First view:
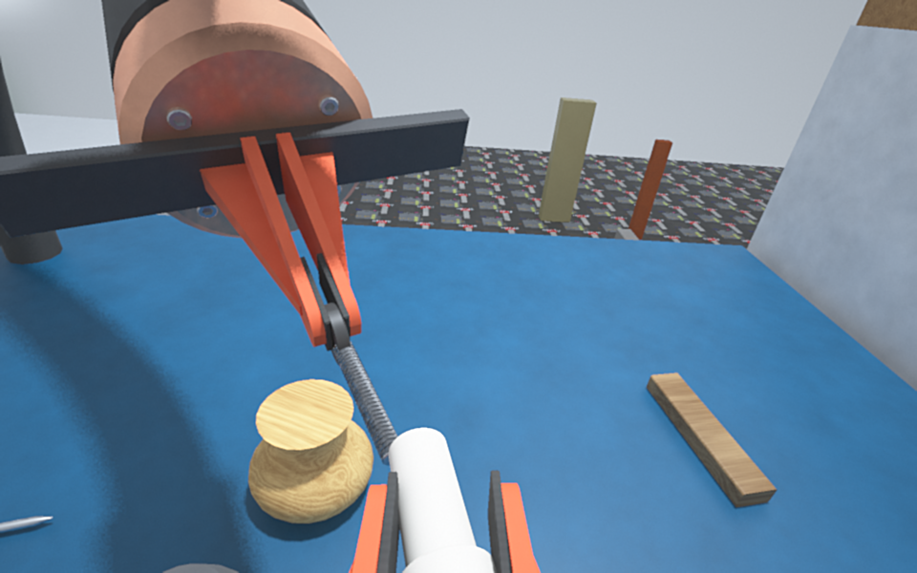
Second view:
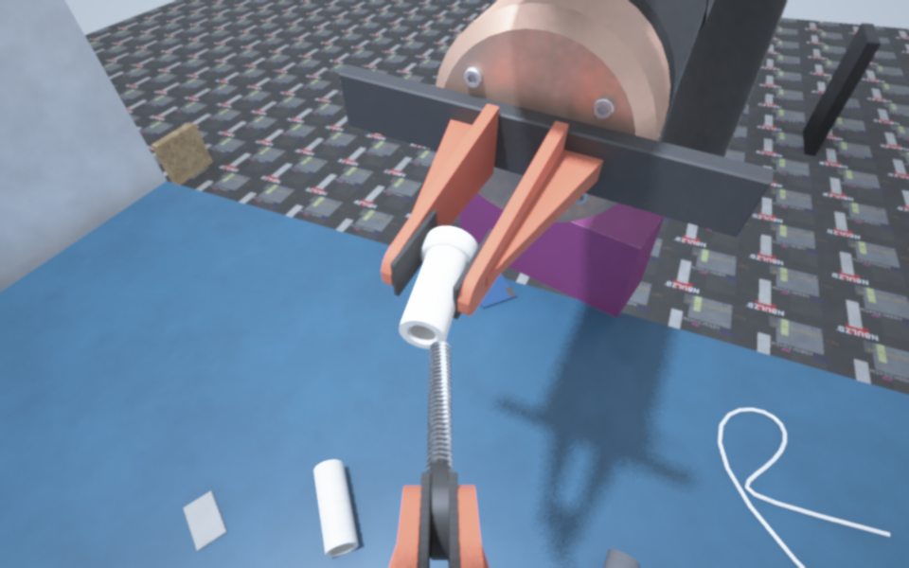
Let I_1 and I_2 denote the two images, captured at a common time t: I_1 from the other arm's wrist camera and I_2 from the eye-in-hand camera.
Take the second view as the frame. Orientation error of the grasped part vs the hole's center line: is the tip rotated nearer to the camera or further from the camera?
further

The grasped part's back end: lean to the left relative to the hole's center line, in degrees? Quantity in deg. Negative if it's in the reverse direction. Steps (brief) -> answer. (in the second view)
Tip at (440, 346)
30 mm back along its center line: (439, 507)
If it were straight, that would be at (388, 513)
The difference has a component of 43.9 px to the right
At about 7.01 px/mm, that's 43.9 / 7.01 = 6.3 mm
Its back end leans asin(6.3 / 30) = 12° that way, so its tip points to the left
Answer: -12

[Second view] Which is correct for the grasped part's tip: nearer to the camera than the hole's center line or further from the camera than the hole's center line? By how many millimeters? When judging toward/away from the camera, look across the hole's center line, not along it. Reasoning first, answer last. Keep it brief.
The second view: tip at (440, 346), hole at (422, 334)
The first view: tip at (394, 457), hole at (417, 449)
Let g be the gap along the axis, d the offset away from the second view's camera, and s the offset to the right in the second view
s ≈ 3.9 mm
In the second view it looks 1.0 mm out along the axis: 0.84 g + 0.54 d - 0.01 s = 1.0
In the first view it looks -0.3 mm out along the axis: 0.76 g - 0.65 d - 0.06 s = -0.3
Solving: g = 0.7 mm, d = 0.9 mm
Answer: further, 0.9 mm
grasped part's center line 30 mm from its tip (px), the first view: (336, 334)
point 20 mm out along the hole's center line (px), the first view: (399, 368)
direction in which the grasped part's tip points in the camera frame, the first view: [0.47, 0.59, -0.66]
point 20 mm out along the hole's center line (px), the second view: (387, 435)
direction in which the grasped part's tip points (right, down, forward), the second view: [-0.02, -0.66, 0.75]
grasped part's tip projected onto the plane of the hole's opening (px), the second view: (441, 343)
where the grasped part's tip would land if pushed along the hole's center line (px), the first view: (394, 461)

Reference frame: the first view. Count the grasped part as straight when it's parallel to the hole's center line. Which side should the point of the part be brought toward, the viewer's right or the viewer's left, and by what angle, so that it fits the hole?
The viewer's left, 13°

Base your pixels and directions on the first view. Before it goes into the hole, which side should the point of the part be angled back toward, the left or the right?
It should be angled back toward the left.
